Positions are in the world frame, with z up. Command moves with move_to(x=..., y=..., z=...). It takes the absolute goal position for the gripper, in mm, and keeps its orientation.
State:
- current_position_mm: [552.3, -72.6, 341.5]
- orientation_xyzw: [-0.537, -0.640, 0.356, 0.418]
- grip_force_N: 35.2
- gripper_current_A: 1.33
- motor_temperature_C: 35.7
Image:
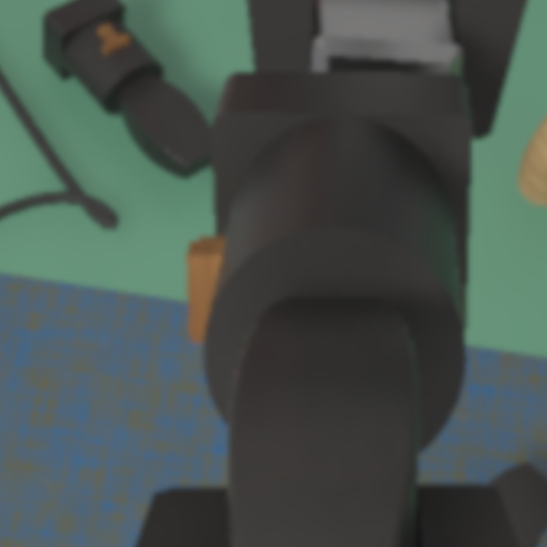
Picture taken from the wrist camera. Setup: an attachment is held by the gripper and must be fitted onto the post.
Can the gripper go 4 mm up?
move_to(x=552.3, y=-72.6, z=345.5)
